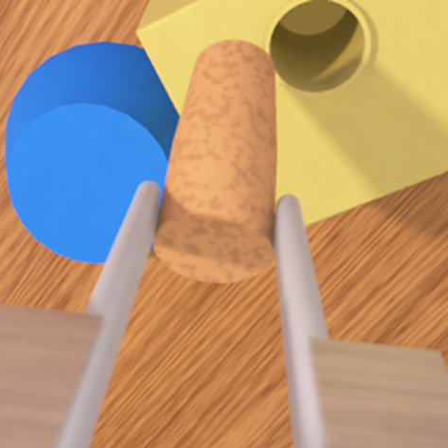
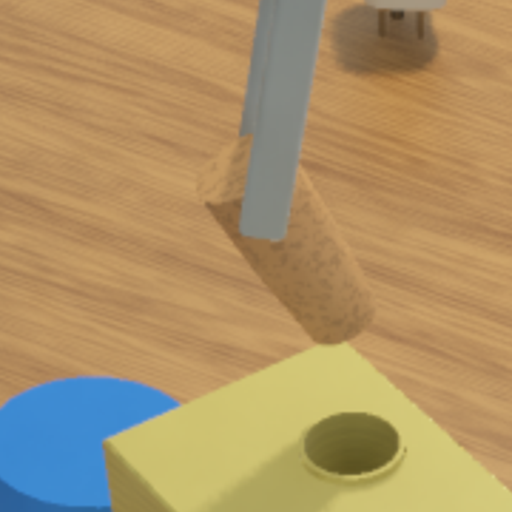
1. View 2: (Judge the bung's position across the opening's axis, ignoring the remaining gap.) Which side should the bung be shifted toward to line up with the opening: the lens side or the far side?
the lens side
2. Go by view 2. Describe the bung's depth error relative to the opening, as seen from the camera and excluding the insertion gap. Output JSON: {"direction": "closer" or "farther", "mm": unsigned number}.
{"direction": "farther", "mm": 17.4}
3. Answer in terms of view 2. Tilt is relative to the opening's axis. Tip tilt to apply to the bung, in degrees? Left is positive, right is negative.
+25°
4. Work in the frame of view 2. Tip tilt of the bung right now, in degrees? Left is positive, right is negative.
-25°
